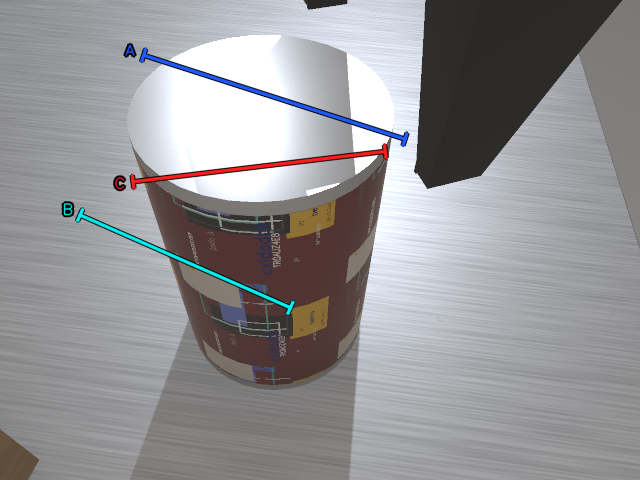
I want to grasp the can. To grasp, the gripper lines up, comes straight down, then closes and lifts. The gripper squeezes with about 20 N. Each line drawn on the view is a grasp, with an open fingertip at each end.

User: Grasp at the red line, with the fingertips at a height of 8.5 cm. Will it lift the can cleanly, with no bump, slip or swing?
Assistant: Yes

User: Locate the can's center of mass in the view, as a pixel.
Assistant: [271, 230]
